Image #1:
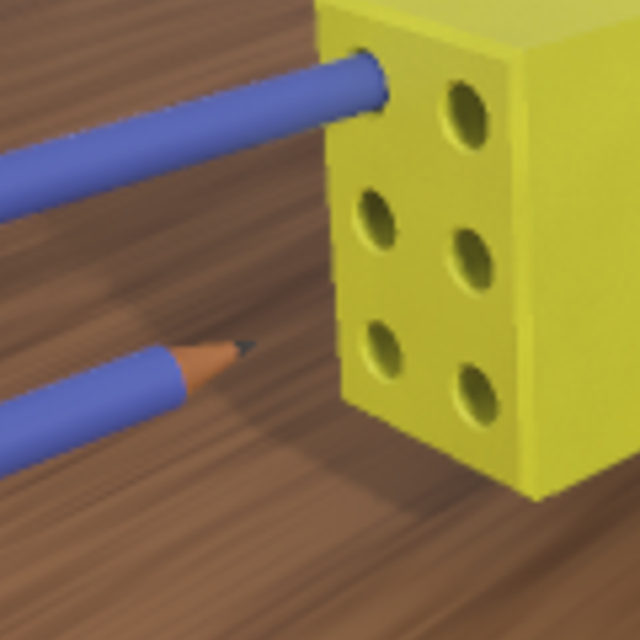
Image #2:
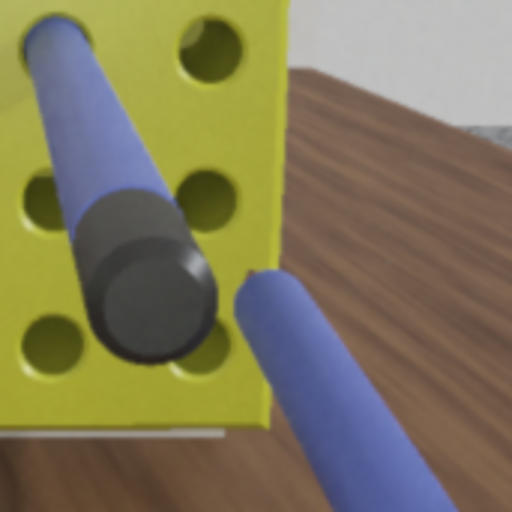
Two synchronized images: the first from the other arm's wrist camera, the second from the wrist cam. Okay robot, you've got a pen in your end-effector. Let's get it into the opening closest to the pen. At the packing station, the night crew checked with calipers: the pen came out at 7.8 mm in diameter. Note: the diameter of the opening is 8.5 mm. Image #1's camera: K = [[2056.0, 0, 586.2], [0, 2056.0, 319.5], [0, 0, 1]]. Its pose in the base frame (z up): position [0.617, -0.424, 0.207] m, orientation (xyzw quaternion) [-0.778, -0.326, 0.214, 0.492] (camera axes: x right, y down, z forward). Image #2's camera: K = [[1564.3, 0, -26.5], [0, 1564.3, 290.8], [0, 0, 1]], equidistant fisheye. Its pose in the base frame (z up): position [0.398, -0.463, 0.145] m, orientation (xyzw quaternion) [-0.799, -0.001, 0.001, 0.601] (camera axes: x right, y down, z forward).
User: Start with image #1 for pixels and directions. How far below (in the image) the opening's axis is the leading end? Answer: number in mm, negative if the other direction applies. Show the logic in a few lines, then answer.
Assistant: Leading end at (253, 343), opening at (468, 262)
Gap along the axis ≈ 34.4 mm
Pushed straight in, it lands at (468, 261)
Its miss has a component of 0.1 px toward the top of the picture
Scale that way ≈ 7.65 px/mm
Offset = 0.1 / 7.65 = 0.0 mm
So: 0.0

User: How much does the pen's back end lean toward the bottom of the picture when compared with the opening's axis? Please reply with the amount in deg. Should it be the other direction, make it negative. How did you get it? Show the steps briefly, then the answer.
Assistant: Leading end at (253, 343)
30 mm back along its center line: (33, 428)
If it were straight, that would be at (32, 426)
The difference has a component of 1.9 px toward the bottom of the picture
At about 8.99 px/mm, that's 1.9 / 8.99 = 0.2 mm
Its back end leans asin(0.2 / 30) = 0° that way
So: 0
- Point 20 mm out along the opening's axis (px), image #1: (347, 307)
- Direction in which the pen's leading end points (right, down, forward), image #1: [0.72, -0.31, 0.63]
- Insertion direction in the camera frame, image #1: [0.72, -0.30, 0.63]
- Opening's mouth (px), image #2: (206, 203)
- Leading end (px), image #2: (249, 272)
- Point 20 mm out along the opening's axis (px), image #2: (229, 240)
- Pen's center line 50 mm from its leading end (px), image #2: (353, 443)
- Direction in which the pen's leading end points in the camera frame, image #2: [0.00, -0.28, 0.96]
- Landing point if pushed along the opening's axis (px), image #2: (206, 202)

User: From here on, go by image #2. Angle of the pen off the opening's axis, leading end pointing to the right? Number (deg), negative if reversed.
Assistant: 0

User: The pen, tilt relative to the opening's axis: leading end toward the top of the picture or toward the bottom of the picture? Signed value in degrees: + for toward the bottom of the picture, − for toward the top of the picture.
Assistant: 0
